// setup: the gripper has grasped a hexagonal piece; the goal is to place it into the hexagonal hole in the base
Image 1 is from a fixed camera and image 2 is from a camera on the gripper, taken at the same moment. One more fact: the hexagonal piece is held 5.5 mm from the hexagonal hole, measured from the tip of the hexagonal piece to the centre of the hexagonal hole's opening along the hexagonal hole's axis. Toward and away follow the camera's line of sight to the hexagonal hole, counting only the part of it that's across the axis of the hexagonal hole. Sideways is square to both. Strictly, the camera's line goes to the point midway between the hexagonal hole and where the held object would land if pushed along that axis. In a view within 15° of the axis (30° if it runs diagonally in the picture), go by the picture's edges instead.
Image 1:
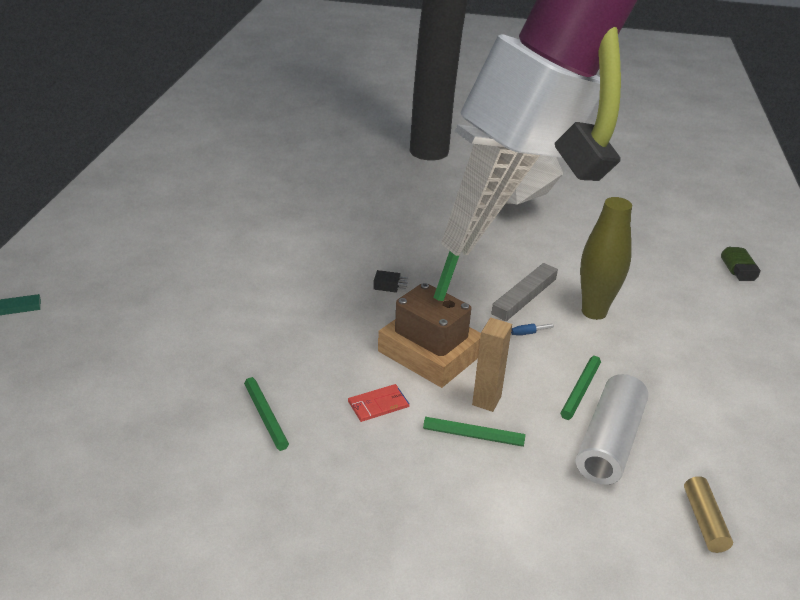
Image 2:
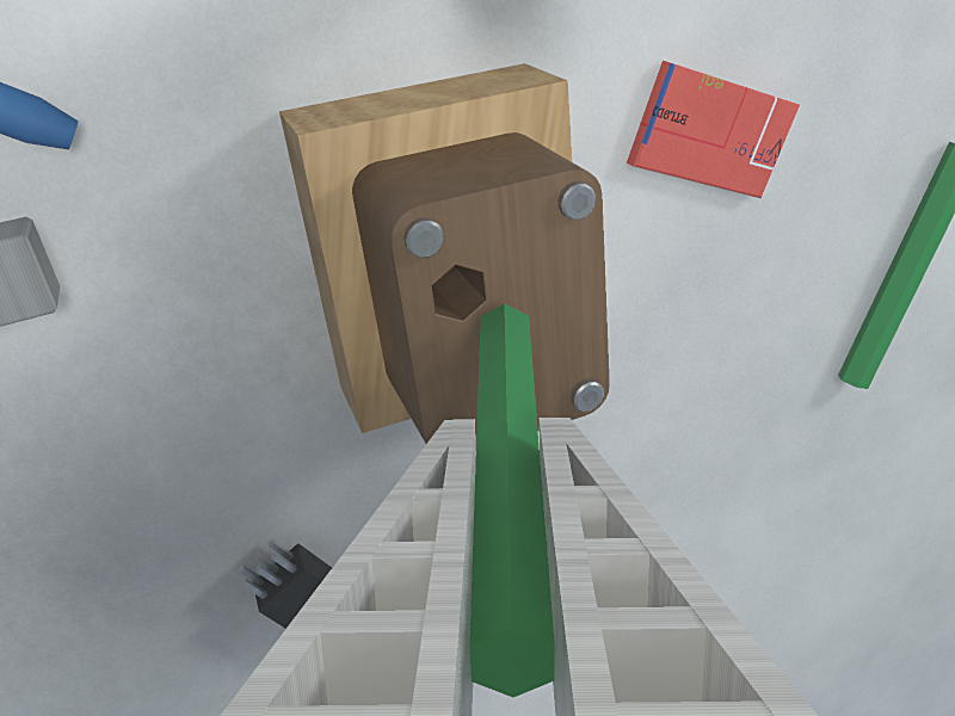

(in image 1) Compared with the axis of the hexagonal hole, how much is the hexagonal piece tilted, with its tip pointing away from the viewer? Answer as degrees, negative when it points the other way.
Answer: -17
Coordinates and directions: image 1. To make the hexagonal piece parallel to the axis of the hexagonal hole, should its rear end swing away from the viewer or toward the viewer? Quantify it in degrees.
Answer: 17 deg toward
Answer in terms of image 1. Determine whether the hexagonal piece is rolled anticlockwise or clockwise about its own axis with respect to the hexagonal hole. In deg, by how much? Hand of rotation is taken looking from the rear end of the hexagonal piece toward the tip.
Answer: 5 deg clockwise
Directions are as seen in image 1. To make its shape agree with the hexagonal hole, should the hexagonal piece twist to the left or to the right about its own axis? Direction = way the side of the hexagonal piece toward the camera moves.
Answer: Right
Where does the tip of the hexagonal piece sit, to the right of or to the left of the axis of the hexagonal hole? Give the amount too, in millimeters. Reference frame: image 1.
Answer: 8.4 mm left
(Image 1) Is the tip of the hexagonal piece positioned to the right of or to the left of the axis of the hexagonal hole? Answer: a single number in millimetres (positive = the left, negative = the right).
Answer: +8.4
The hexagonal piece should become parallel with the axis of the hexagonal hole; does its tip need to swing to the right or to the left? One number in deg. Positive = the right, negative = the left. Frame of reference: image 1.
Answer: +13
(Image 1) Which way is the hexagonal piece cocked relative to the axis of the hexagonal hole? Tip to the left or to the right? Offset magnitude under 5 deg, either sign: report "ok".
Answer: Left
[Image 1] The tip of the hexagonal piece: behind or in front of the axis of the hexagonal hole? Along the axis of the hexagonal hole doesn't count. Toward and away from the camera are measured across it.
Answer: In front
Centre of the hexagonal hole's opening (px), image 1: [448, 303]
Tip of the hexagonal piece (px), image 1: [438, 298]
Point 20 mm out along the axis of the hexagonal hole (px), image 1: [450, 283]
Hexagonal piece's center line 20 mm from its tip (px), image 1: [446, 276]
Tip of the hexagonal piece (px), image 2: [504, 328]
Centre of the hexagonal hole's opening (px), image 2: [459, 293]
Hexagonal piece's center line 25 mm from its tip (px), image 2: [506, 401]
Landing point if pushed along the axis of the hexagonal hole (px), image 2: [493, 315]
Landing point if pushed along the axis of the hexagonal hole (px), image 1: [438, 304]
